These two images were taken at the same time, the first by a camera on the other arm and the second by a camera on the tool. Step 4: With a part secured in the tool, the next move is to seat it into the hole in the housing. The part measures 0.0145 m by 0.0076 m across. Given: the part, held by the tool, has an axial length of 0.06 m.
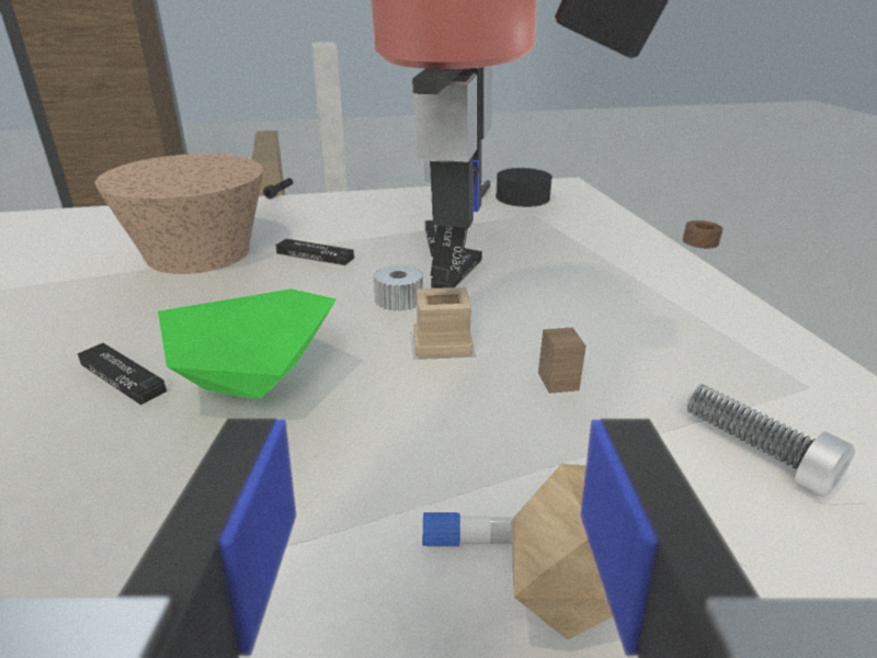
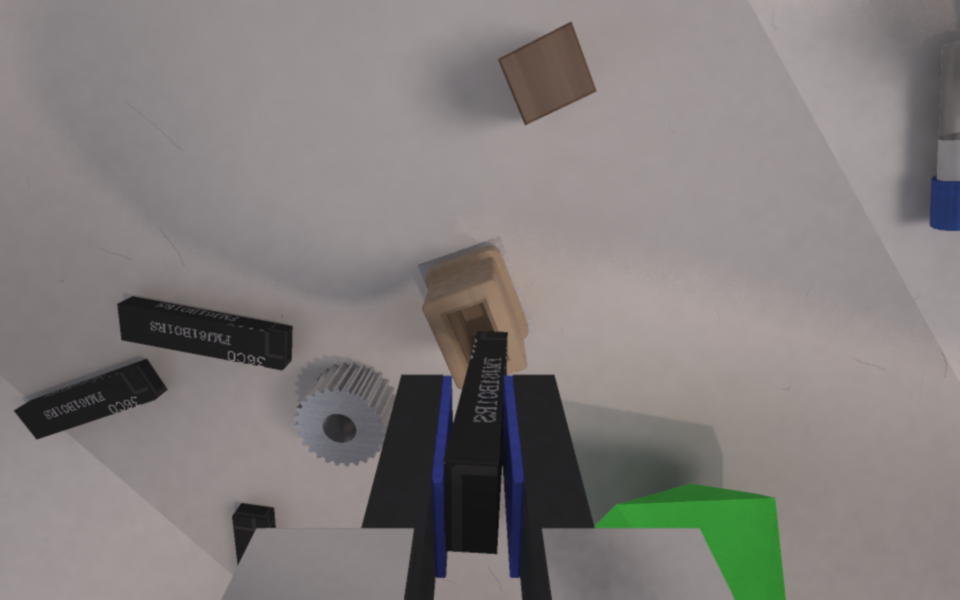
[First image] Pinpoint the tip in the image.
(444, 276)

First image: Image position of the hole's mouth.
(443, 297)

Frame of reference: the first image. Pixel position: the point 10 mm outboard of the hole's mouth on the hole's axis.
(443, 282)

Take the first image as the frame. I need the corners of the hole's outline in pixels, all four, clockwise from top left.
(426, 293), (458, 292), (460, 302), (428, 303)

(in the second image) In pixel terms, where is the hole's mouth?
(475, 337)

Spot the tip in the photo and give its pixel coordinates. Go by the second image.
(492, 358)

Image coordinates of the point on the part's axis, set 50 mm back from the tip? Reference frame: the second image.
(476, 469)

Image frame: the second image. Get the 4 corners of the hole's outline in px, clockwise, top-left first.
(446, 316), (482, 303), (504, 358), (469, 369)

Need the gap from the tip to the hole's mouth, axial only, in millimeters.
16.2 mm

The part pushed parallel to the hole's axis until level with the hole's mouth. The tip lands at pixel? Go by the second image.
(492, 332)

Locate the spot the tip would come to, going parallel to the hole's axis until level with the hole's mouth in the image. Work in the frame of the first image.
(444, 302)

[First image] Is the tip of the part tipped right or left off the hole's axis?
left

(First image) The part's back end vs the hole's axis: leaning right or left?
right

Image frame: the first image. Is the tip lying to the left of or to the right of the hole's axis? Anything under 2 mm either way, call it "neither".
neither

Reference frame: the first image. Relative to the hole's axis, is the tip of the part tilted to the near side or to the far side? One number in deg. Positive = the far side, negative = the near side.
-1

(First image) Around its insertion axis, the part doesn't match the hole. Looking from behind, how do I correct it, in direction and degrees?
Counter-clockwise by 21°

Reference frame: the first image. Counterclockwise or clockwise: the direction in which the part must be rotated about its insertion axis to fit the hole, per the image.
counterclockwise

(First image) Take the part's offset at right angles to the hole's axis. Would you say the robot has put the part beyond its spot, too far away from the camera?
No

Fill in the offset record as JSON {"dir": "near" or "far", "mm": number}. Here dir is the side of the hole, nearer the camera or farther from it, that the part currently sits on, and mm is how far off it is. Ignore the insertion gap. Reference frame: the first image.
{"dir": "near", "mm": 4.8}

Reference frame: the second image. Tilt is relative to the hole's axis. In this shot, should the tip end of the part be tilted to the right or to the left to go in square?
It should be tilted to the left.

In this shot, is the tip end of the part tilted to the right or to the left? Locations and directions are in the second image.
It's tilted to the right.
